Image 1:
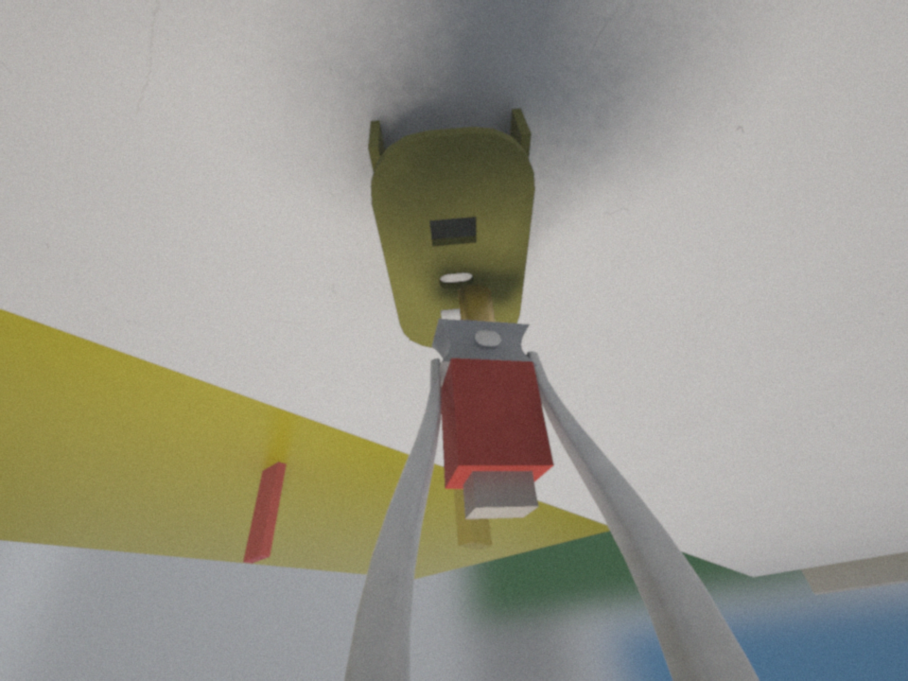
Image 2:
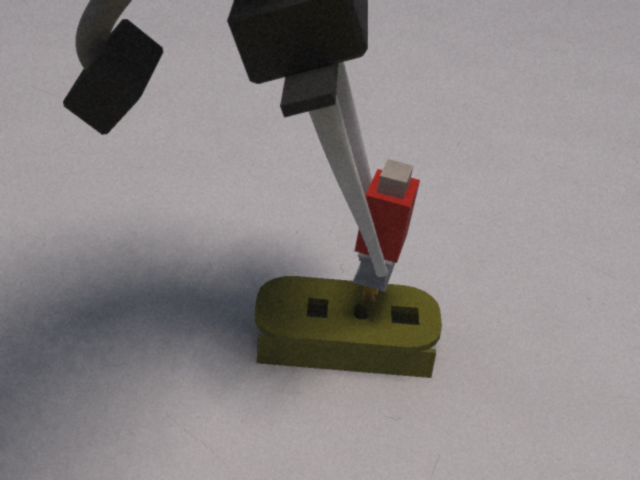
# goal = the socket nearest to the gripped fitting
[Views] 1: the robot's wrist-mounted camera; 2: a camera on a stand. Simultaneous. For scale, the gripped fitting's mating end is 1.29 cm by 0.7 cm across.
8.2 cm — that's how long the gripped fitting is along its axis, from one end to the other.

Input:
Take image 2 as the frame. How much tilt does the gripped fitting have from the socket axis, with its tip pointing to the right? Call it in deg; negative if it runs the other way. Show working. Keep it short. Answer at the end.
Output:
Tip at (368, 300)
50 mm back along its center line: (385, 224)
If it were straight, that would be at (378, 222)
The difference has a component of 6.6 px to the right
At about 2.0 px/mm, that's 6.6 / 2.0 = 3.3 mm
Its back end leans asin(3.3 / 50) = 4° that way, so its tip points to the left
Answer: -4

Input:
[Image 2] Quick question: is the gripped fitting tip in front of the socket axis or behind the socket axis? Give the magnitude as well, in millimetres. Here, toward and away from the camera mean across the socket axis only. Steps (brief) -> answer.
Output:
Image 2: tip at (368, 300), socket at (361, 311)
Image 1: tip at (474, 291), socket at (456, 281)
Let g be the gap along the axis, d the offset away from image 2's camera, and s the offset to the right in image 2
s ≈ 3.1 mm
In image 2 it looks 6.2 mm out along the axis: 0.78 g + 0.62 d = 6.2
In image 1 it looks 6.3 mm across the axis (right is positive): 0.99 d - 0.12 s = 6.3
Solving: g = 2.6 mm, d = 6.7 mm
Answer: Behind, 6.7 mm

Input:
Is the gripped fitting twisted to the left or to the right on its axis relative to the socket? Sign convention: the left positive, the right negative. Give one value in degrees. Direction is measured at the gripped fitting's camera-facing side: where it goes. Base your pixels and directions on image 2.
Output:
13

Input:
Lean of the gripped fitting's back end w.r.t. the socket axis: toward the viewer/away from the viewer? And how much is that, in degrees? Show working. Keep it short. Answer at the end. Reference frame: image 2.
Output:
If it were straight, the gripped fitting would be seen about 52° from end-on
It's seen about 52° from end-on
Its back end leans 52 - 52 = 0°
Answer: 0 deg

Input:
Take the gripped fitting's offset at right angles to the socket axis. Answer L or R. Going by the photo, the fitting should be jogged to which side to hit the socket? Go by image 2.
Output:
L

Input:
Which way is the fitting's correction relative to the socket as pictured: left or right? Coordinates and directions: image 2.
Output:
Left

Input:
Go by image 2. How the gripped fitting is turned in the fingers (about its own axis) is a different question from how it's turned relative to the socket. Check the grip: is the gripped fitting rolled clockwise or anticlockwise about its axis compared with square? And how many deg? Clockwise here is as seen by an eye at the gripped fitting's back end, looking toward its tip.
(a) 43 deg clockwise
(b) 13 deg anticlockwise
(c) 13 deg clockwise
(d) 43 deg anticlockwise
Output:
c
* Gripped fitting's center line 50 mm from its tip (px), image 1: (488, 408)
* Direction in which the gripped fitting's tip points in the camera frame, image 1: [-0.06, -0.82, 0.57]
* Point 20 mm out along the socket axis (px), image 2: (365, 281)
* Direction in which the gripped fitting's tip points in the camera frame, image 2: [-0.14, 0.80, 0.58]
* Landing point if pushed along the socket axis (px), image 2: (368, 304)
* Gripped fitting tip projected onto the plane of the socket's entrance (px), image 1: (473, 286)

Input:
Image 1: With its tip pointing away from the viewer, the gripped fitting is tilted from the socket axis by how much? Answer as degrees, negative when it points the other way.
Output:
-4

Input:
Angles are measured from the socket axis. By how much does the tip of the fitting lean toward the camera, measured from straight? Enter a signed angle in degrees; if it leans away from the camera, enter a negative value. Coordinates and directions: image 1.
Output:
4°
